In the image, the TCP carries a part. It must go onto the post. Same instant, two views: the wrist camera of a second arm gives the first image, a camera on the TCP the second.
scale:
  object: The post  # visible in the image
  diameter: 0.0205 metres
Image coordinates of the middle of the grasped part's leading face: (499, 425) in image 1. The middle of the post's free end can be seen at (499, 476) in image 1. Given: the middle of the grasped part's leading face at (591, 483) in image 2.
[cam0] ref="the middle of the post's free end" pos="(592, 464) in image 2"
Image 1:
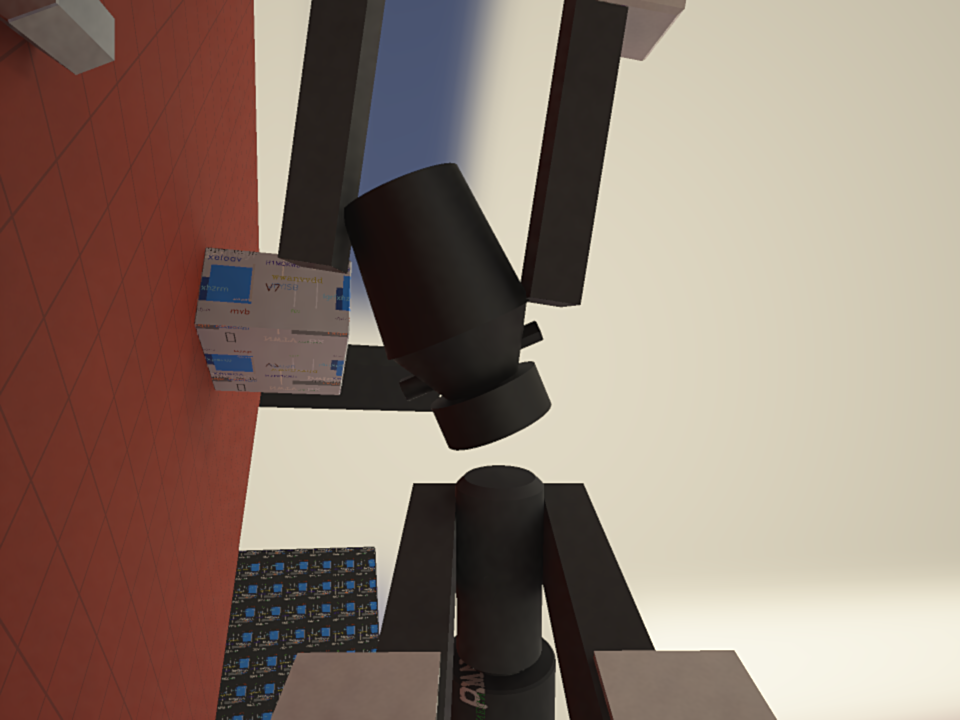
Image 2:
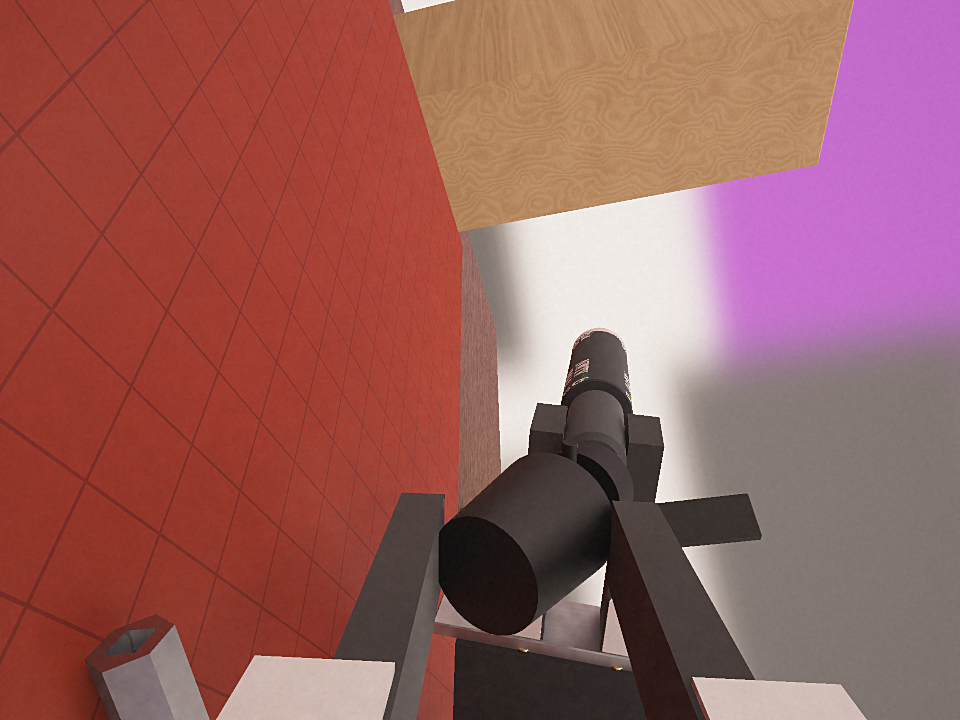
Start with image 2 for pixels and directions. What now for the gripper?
Swing the part's tail end 23° right and 2° away from the camera, pivoting on its leading end. Then guide it straight on.

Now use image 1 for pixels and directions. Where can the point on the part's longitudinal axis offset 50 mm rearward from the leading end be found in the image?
(412, 219)

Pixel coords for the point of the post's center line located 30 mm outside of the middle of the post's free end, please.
(500, 347)

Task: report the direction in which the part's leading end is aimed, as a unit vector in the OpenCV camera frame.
[0.39, 0.91, 0.12]

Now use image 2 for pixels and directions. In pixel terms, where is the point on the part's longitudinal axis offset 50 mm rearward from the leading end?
(499, 562)

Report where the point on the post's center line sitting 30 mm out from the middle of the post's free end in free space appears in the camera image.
(590, 513)

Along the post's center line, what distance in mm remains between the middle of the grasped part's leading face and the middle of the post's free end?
12.2 mm

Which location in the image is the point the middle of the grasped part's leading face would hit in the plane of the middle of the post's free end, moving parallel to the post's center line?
(592, 465)

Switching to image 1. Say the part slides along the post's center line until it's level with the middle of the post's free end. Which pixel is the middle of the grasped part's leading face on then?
(499, 476)

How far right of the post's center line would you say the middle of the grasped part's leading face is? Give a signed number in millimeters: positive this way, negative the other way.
-0.1
